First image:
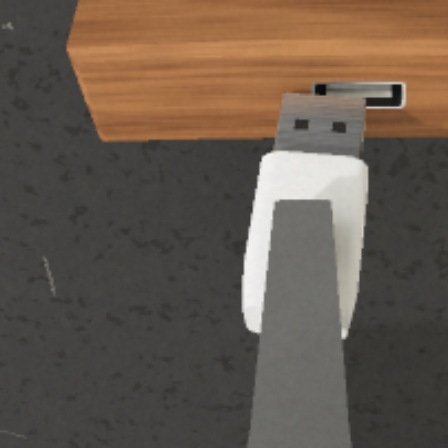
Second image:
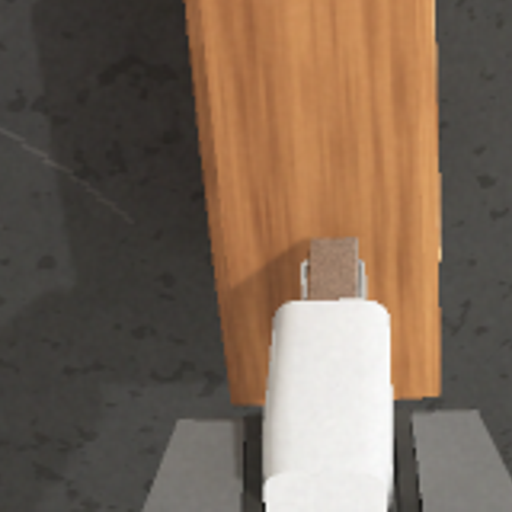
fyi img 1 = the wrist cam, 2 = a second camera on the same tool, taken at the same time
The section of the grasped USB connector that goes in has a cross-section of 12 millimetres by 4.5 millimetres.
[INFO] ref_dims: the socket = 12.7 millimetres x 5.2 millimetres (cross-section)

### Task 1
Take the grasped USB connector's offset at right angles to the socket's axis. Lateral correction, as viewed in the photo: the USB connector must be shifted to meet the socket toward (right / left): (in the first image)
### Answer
Right

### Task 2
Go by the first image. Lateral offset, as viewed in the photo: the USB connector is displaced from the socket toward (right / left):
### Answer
Left

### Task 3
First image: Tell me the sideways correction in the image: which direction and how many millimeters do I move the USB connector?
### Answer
Right, 4.9 mm

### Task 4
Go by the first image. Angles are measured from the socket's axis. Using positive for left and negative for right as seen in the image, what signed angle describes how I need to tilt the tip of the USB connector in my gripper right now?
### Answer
5°

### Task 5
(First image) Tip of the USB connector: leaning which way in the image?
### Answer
Right

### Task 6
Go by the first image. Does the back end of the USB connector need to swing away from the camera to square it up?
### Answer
No
